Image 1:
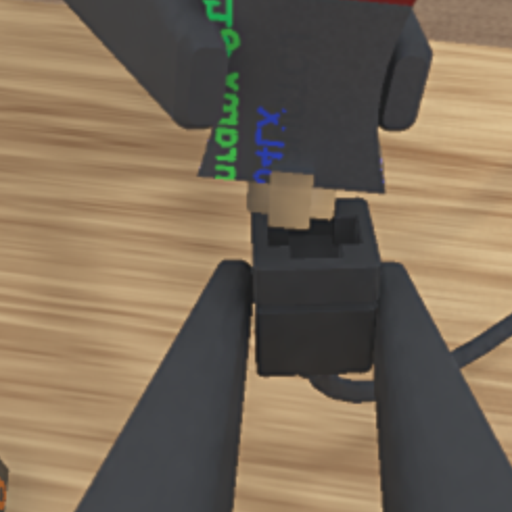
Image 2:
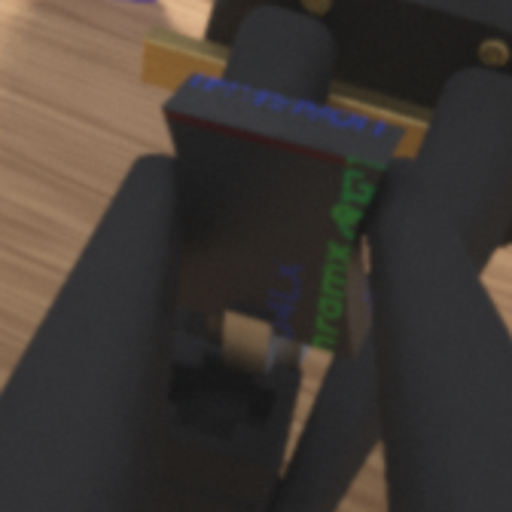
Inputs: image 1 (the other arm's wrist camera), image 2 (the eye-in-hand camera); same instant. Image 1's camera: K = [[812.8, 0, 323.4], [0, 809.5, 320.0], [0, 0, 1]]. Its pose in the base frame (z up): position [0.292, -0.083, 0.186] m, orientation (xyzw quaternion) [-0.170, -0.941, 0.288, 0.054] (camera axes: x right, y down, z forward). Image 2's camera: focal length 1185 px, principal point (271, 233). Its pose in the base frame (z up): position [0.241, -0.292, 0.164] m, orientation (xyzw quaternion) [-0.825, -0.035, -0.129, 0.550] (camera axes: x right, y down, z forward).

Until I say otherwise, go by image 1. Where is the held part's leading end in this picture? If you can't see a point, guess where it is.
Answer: (290, 205)

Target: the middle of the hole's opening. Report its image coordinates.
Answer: (313, 230)

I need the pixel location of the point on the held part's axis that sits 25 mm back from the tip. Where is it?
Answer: (303, 37)

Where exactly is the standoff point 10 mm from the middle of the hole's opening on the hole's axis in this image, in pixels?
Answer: (314, 173)

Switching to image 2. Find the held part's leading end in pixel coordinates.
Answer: (260, 344)

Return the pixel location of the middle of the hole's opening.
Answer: (218, 393)

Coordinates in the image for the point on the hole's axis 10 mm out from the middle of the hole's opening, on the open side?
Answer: (228, 334)

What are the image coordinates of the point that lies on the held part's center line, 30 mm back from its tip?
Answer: (282, 140)

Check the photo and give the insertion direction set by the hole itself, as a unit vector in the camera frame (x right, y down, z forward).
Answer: [-0.15, 0.80, 0.59]

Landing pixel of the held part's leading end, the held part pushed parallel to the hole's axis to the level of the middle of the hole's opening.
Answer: (252, 383)

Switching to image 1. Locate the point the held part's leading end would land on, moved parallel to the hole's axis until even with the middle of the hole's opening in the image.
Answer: (290, 243)

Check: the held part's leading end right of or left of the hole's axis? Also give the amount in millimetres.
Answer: left, 3.4 mm

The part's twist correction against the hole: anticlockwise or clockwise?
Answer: The twist correction is anticlockwise.

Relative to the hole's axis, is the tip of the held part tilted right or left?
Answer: left

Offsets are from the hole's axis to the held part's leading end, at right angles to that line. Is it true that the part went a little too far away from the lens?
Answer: No

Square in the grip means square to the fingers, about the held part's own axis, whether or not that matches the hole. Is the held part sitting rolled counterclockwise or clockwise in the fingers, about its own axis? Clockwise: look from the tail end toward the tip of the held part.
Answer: clockwise

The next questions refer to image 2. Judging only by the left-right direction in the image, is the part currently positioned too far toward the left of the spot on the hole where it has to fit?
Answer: No

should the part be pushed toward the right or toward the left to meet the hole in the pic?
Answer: toward the left
